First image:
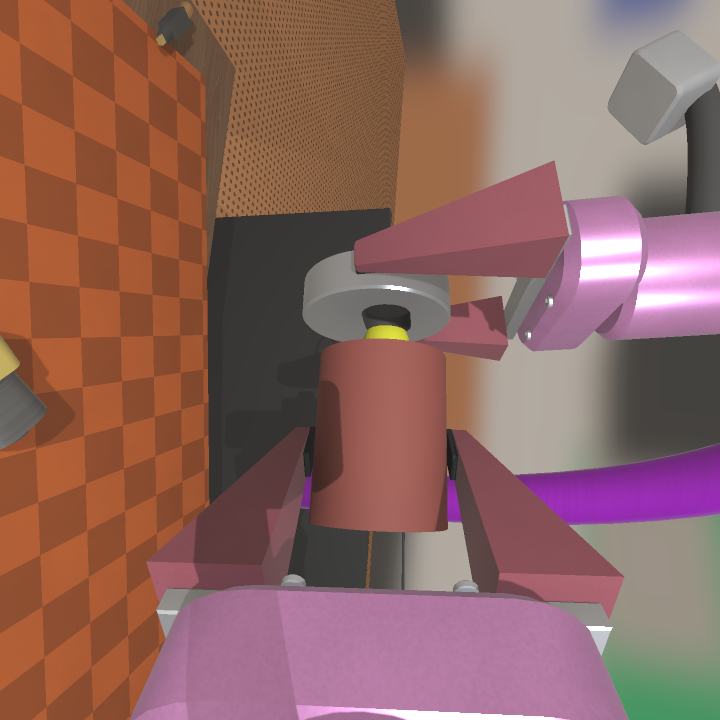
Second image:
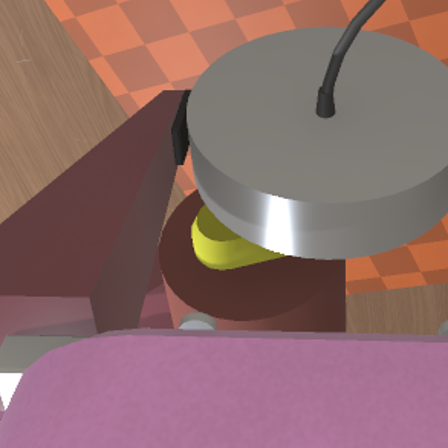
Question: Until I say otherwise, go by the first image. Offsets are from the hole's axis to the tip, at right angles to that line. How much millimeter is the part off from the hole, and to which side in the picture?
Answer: 1.4 mm to the left

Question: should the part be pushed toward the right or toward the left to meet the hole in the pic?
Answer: toward the right

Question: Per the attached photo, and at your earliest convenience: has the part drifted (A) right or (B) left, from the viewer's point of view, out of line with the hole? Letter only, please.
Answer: B

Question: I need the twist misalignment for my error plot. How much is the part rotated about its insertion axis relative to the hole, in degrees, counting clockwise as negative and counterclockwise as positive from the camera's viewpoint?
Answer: -16°

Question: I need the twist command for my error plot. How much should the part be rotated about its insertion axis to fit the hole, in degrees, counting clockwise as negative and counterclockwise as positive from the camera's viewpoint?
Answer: 16°

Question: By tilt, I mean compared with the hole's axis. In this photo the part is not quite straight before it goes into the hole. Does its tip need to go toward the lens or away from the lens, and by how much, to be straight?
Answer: Away from the lens, 2°

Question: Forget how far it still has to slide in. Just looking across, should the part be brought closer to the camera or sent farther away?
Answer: farther away

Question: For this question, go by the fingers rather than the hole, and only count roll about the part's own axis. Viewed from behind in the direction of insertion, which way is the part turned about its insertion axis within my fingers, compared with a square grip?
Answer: Clockwise

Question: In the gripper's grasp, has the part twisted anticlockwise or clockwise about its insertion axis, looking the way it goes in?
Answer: Clockwise

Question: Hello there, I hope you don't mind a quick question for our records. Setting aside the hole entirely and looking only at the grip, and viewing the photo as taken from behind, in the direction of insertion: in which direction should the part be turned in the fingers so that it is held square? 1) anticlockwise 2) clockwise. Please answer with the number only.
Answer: 1
